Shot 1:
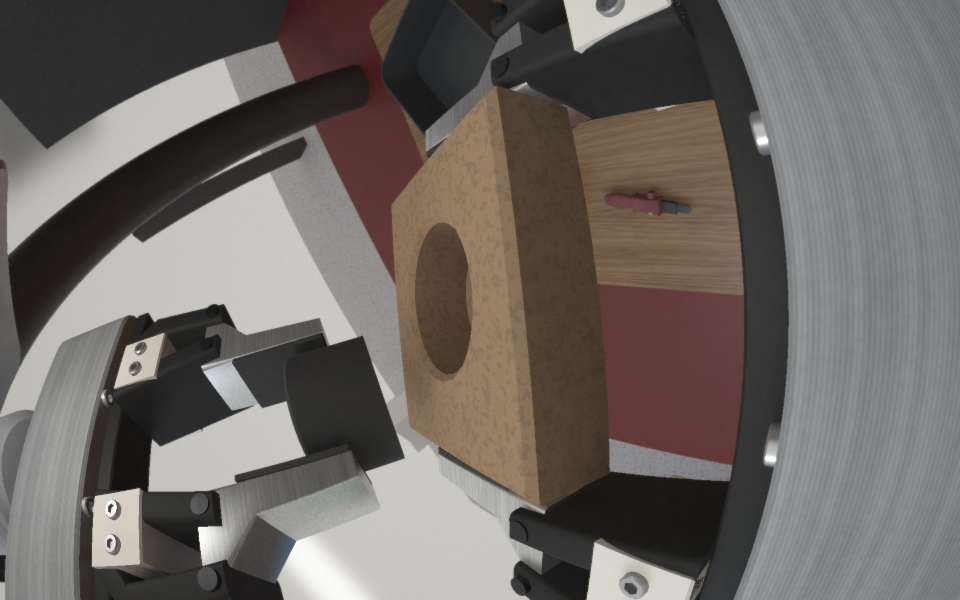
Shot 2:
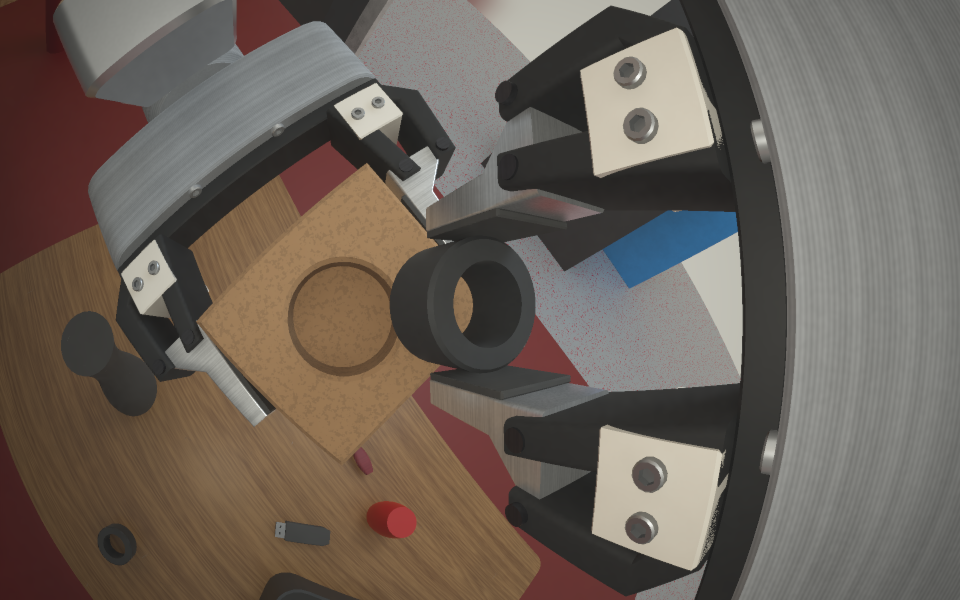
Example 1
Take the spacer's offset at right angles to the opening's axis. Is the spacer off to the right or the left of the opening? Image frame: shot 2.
It's off to the right.
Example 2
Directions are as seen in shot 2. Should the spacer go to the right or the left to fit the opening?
It should go to the left.
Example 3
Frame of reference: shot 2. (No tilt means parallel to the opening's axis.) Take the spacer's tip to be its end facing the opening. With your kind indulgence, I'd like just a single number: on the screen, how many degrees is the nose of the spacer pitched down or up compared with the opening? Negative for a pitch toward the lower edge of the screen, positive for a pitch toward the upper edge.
-2°
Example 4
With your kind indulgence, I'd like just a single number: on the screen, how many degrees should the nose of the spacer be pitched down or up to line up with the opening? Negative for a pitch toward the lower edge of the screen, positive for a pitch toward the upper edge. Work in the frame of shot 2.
+2°
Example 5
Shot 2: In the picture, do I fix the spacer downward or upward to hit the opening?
Fix it downward in the picture.
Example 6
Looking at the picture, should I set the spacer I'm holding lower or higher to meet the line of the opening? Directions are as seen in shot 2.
lower
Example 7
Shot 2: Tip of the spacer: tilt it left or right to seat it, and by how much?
Right by 15°
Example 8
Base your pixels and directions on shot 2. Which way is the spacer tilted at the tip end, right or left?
Left
